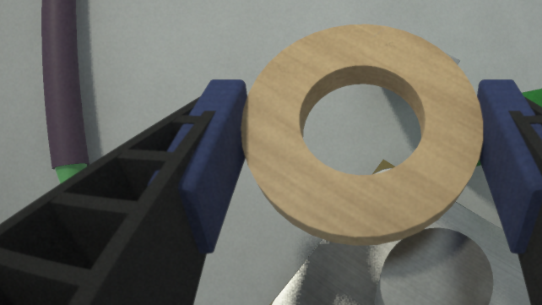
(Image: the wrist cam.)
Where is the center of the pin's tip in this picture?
[437, 281]

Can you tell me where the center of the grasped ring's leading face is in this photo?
[362, 133]

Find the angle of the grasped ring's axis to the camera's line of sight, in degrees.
28

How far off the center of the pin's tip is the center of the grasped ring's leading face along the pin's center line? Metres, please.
Unclear from nearly end-on: roughly 0.002 to 0.013 m. A look from the side would settle it.

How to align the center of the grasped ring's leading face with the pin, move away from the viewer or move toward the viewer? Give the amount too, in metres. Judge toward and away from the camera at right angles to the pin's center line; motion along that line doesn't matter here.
0.024 m toward

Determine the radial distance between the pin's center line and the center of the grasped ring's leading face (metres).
0.032
